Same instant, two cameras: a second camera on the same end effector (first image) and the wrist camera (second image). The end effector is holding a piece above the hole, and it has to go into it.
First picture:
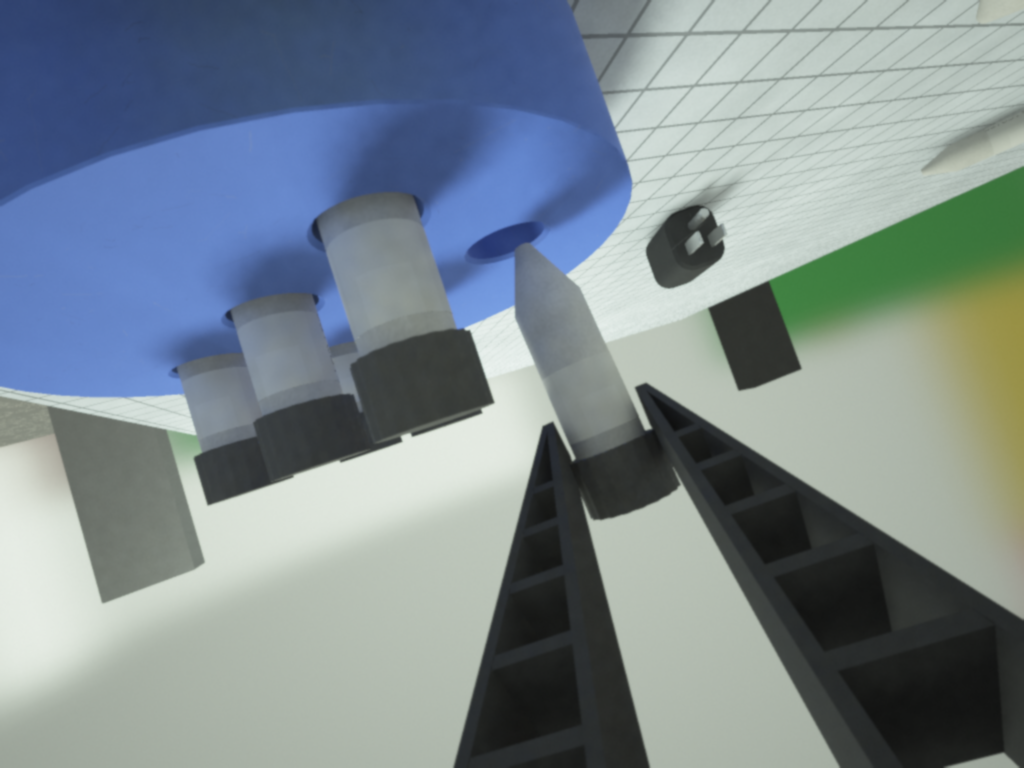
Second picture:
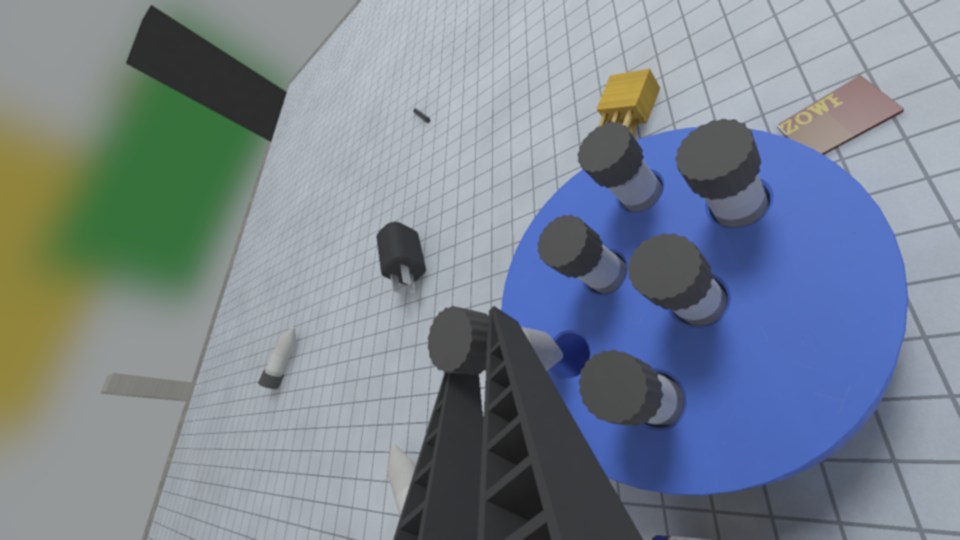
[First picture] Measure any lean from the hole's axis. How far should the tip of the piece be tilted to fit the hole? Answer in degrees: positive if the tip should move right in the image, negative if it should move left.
+5°

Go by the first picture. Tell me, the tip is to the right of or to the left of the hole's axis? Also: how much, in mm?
3.2 mm right

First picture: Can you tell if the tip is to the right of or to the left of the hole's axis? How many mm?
3.2 mm right

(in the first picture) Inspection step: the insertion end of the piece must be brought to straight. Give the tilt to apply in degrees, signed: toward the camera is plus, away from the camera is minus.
4°

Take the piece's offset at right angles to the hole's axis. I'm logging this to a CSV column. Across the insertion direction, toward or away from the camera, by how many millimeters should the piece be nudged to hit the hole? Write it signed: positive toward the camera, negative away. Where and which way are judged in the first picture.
1.5
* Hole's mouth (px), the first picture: (507, 244)
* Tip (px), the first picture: (522, 247)
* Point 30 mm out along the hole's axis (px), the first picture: (547, 360)
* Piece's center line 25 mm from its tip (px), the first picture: (563, 339)
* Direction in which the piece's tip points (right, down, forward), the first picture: [-0.39, -0.91, 0.13]
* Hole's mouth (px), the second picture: (567, 354)
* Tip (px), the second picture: (558, 355)
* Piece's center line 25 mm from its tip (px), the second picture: (524, 349)
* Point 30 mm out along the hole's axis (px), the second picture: (528, 340)
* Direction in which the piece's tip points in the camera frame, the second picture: [0.69, 0.23, 0.69]
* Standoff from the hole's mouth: 1.6 mm
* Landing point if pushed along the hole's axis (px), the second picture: (560, 355)
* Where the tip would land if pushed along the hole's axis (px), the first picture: (520, 241)

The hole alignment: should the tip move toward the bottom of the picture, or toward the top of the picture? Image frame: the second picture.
Up

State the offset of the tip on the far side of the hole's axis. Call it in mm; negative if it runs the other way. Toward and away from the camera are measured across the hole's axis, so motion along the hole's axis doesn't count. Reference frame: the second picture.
3.2

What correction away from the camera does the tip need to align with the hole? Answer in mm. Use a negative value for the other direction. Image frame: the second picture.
-3.2
